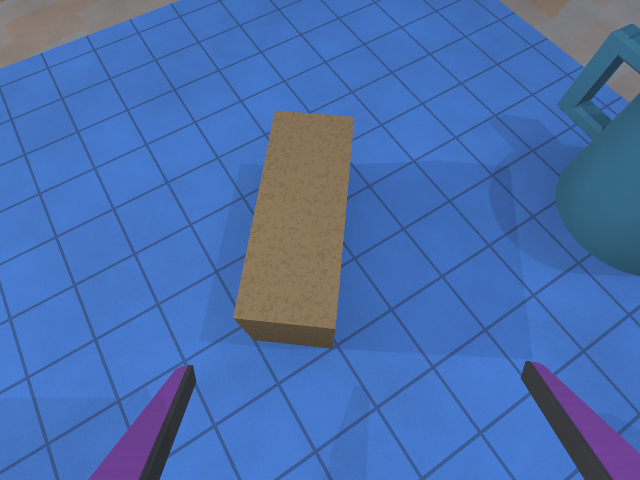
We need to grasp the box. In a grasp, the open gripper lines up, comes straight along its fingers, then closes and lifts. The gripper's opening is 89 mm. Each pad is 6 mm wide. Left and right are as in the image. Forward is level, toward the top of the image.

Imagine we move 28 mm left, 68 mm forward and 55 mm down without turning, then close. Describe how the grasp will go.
It's held firmly, and lifts cleanly.
